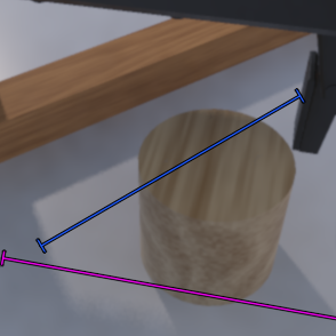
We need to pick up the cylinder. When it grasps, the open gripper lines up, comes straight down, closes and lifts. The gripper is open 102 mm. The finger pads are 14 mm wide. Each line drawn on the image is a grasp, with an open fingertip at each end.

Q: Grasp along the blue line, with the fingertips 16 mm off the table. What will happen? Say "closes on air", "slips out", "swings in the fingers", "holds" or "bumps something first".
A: slips out
